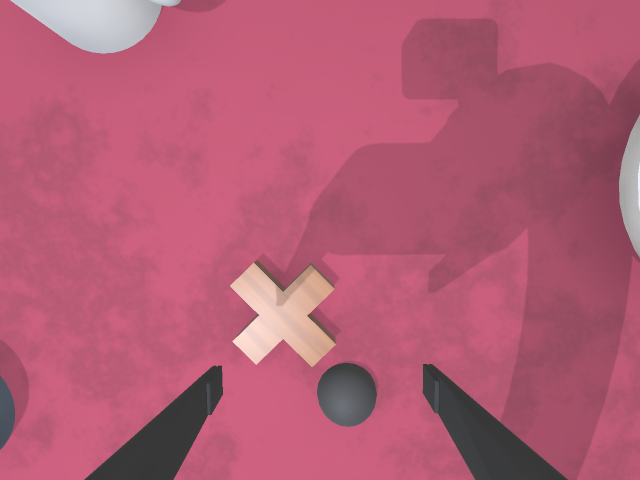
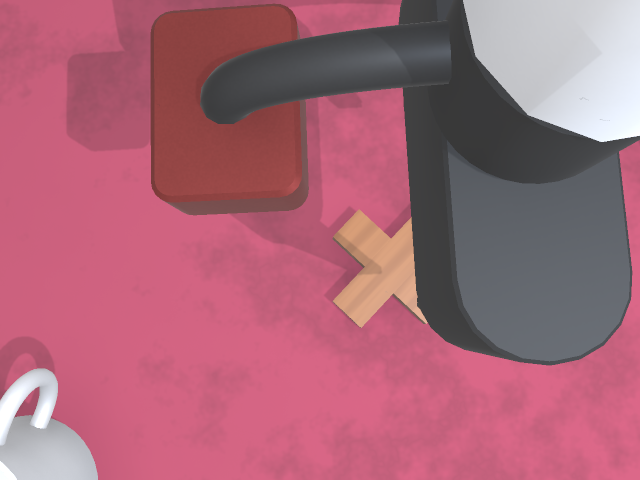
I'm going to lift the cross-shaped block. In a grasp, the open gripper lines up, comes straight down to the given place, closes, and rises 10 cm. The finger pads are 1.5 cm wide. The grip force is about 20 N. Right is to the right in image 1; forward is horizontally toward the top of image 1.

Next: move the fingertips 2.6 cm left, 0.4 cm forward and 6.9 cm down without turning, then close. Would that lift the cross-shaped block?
Yes.
